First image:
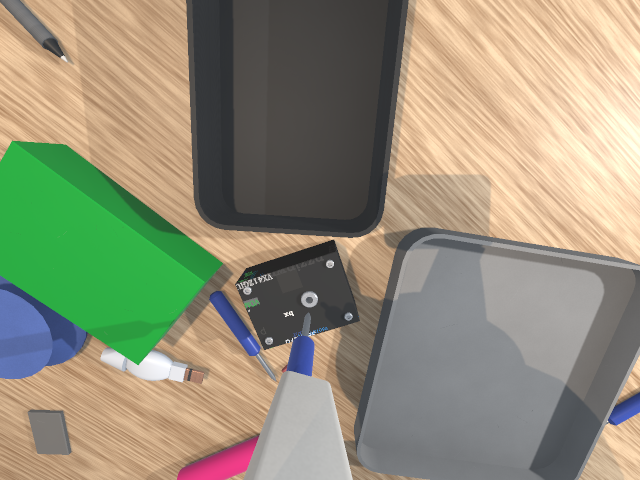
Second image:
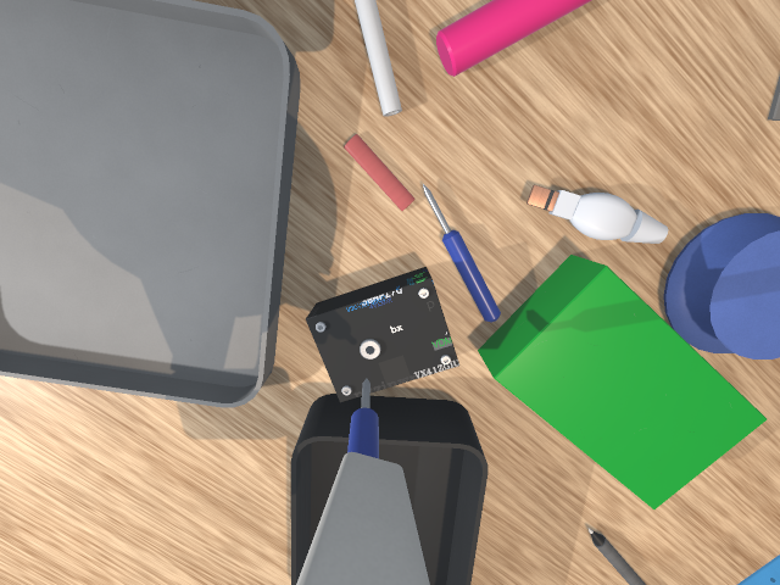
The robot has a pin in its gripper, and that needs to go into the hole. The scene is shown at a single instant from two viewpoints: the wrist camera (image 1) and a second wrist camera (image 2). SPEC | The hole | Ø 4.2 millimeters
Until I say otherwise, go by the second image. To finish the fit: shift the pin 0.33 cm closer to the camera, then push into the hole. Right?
Not yet. Swing the pin's tail end 2° left, pivoting on its tip. Then make that move, and push it straight in.

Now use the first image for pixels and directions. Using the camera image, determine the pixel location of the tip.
(308, 312)

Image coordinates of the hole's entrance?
(309, 300)

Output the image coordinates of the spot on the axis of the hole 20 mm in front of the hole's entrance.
(308, 317)

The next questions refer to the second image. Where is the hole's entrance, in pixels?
(370, 350)

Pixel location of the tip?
(366, 378)

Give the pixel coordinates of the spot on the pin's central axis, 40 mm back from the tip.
(363, 443)

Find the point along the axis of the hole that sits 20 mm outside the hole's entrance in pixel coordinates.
(367, 370)

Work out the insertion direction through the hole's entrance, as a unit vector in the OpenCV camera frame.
[0.00, -0.25, 0.97]

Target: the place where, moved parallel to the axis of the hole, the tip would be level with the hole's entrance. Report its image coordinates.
(369, 356)

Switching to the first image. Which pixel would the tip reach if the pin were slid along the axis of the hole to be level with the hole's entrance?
(309, 294)
